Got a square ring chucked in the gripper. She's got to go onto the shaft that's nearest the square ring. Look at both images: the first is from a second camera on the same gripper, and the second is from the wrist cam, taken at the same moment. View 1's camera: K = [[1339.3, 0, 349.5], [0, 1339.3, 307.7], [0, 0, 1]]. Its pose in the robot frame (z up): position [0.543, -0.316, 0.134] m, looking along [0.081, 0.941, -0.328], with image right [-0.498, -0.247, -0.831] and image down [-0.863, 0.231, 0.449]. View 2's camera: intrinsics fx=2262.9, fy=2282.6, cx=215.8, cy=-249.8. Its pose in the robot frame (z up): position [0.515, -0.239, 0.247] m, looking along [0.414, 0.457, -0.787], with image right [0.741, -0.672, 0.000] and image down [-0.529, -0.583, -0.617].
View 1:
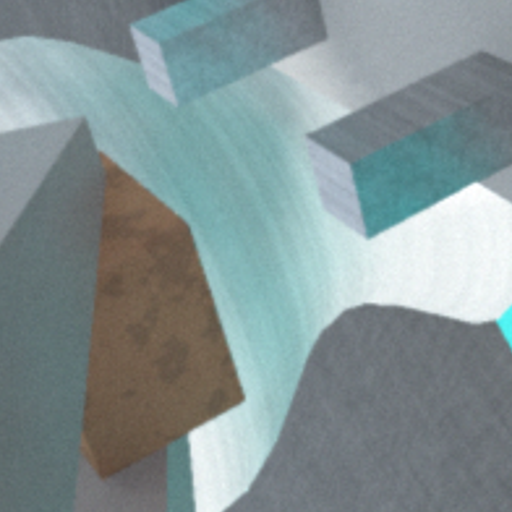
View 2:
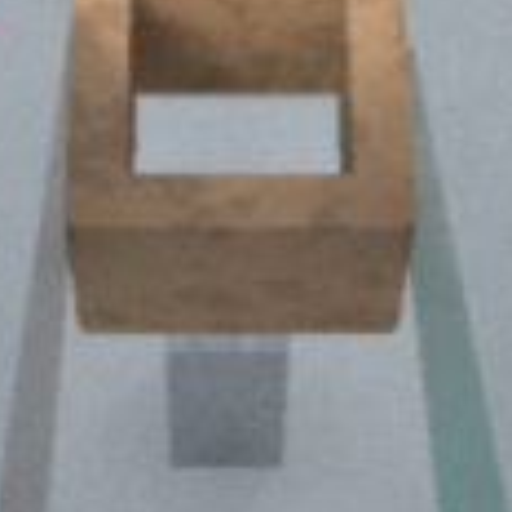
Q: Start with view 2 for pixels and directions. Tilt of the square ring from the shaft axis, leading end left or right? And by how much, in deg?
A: 0 deg
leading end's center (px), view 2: [237, 187]
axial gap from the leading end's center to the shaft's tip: 20.8 mm
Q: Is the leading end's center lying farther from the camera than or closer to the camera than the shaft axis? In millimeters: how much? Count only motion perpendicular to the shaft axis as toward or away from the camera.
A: 1.6 mm closer
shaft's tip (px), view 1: [335, 187]
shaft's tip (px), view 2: [227, 293]
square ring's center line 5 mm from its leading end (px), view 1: [129, 295]
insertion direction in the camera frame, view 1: [0.83, -0.45, 0.33]
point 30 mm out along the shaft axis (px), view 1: [87, 312]
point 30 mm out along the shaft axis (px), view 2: [228, 101]
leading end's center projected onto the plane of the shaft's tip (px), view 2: [235, 312]
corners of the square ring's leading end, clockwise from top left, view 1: [97, 145], [189, 222], [249, 404], [158, 314]
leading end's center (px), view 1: [172, 273]
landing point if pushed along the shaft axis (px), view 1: [342, 187]
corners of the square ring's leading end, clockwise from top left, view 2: [87, 51], [385, 51], [400, 336], [76, 336]
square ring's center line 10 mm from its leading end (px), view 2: [238, 118]
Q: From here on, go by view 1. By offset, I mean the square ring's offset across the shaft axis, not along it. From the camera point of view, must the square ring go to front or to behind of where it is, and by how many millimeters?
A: To behind, 1.7 mm
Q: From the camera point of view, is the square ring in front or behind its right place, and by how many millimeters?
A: In front, 1.7 mm
